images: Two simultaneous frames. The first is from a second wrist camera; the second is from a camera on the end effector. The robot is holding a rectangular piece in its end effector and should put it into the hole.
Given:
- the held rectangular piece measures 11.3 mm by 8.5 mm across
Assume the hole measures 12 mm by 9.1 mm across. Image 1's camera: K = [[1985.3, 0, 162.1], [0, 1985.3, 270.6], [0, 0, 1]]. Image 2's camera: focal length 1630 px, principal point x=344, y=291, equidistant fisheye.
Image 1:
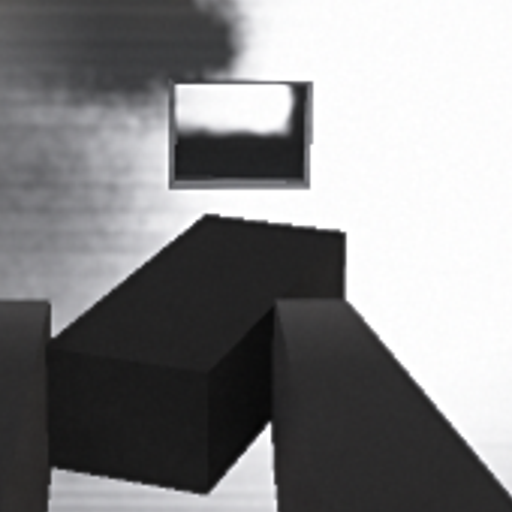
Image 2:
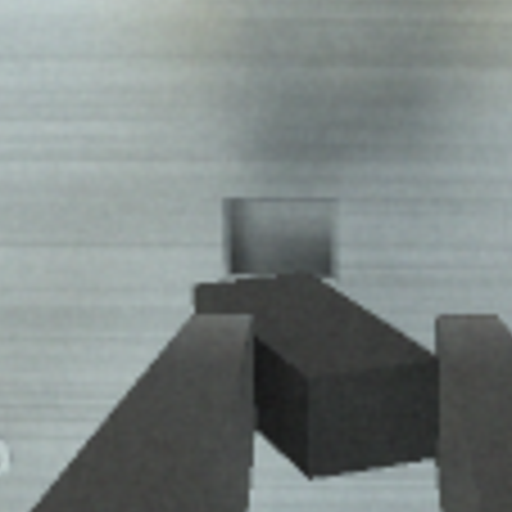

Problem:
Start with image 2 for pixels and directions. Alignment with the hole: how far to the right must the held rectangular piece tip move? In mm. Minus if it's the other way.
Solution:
2

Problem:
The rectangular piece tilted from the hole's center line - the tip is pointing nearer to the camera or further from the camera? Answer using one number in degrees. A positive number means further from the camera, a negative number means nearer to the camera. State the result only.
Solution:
6

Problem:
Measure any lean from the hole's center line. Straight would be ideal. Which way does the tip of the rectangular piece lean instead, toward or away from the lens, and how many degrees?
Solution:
Away from the lens, 6°

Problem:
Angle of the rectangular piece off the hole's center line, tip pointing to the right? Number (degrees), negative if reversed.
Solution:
-22

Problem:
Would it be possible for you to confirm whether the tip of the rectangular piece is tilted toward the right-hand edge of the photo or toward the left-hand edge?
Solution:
It is tilted toward the left-hand edge.

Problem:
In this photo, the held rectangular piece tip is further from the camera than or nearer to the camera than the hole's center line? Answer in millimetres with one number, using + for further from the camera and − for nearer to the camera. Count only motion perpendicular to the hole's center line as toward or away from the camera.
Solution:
-2
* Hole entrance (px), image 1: x=240, y=135
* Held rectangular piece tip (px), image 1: x=275, y=274
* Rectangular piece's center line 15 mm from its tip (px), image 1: x=202, y=345
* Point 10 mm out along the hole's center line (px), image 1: x=245, y=163
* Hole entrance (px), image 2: x=281, y=241
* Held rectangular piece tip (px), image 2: x=252, y=321
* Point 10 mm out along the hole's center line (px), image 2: x=277, y=267
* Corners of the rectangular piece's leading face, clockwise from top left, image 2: x=193, y=284, x=308, y=271, x=309, y=356, x=196, y=371
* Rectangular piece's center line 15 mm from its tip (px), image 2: x=311, y=368
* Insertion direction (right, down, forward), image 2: [0.00, -0.31, 0.95]
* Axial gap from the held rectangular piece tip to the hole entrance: 34 mm
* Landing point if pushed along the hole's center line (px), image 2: x=268, y=222
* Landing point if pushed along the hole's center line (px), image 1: x=255, y=158

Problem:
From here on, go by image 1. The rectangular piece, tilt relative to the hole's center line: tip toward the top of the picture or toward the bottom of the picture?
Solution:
Up
